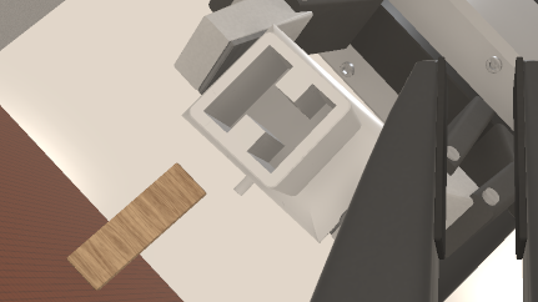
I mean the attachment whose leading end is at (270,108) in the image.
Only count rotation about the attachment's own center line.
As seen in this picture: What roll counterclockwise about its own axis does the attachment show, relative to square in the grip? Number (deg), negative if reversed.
4
